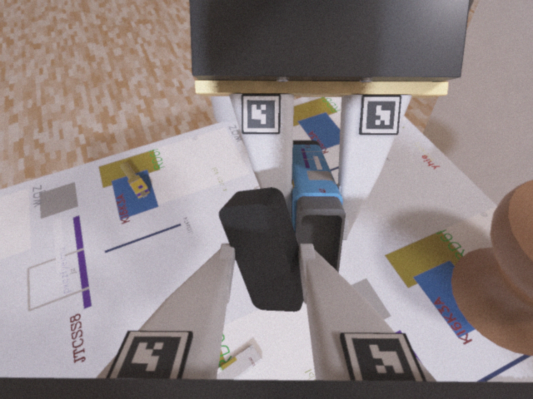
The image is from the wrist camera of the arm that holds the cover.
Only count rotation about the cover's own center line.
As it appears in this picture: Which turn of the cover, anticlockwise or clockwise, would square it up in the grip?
Clockwise
